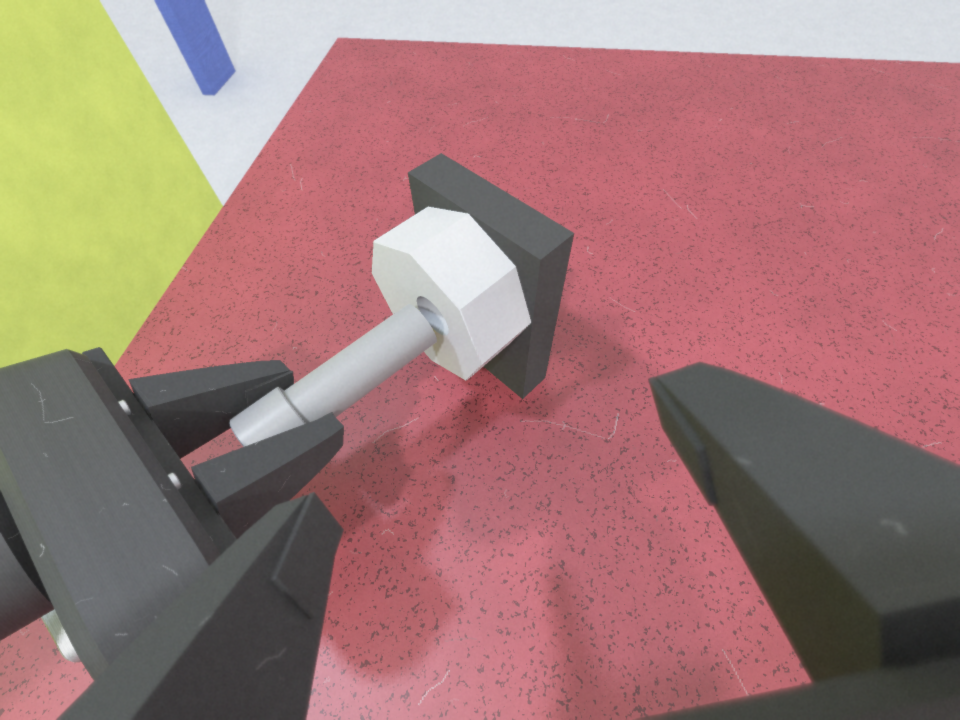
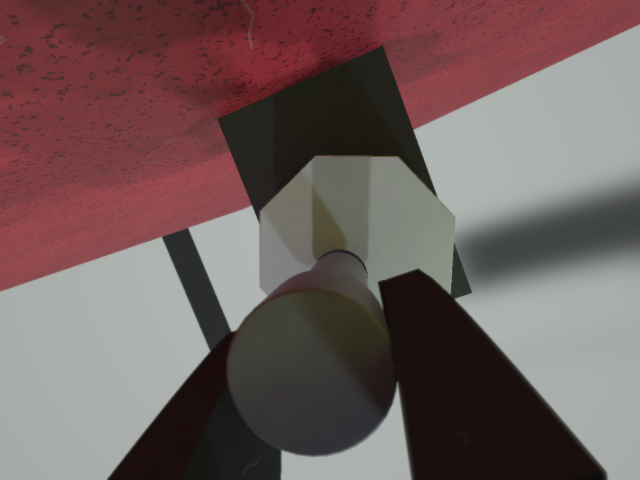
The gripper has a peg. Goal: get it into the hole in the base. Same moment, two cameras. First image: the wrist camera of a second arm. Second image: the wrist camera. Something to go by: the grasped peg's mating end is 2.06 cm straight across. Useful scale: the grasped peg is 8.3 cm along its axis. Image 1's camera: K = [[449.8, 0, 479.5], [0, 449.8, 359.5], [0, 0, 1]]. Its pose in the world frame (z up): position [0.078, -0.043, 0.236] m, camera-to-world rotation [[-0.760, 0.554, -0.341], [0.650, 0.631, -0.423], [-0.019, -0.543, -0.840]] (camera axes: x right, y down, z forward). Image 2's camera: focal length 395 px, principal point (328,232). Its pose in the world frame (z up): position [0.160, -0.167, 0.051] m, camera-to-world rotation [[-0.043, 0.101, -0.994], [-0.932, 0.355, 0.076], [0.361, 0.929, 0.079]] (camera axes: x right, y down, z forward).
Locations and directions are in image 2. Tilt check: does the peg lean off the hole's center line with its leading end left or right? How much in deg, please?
2 deg left

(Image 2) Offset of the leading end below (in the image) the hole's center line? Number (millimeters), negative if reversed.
0.0

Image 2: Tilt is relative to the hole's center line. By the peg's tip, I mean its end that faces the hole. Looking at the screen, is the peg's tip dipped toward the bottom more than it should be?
Yes

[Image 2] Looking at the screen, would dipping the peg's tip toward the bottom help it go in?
No

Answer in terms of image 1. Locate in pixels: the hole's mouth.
(432,316)

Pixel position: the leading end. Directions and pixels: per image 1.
(421,323)

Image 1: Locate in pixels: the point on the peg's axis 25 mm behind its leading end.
(375,357)

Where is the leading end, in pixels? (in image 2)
(338,281)

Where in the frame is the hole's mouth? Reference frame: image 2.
(339,277)

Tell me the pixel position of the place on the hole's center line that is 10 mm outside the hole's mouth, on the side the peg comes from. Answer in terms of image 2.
(337,283)

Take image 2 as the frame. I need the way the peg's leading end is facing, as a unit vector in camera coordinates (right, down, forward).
[0.08, -0.05, 1.00]

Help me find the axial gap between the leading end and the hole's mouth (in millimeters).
6.0

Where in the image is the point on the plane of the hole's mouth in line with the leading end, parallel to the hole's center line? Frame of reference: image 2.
(340,277)

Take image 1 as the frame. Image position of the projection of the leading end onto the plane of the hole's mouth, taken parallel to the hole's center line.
(432,315)
